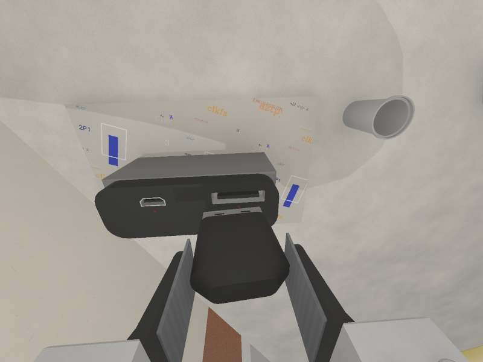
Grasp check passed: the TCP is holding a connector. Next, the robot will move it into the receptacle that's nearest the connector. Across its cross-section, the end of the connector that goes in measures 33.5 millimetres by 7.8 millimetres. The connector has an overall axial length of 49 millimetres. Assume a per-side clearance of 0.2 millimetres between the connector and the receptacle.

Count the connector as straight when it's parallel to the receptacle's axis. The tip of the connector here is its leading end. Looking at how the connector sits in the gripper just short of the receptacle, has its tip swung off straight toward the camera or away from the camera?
Its tip has swung 4° away from the camera.
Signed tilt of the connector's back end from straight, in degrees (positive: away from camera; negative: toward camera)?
-4°
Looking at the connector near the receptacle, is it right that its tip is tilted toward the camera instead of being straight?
No
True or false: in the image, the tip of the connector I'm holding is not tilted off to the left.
False
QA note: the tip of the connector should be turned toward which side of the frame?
Right
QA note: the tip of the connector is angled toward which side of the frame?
Left
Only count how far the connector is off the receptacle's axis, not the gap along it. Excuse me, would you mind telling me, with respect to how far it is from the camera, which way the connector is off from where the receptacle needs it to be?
Too far from the camera
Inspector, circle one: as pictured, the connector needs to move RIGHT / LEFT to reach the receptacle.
Right
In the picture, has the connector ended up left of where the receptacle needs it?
Yes
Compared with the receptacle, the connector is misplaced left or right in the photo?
Left
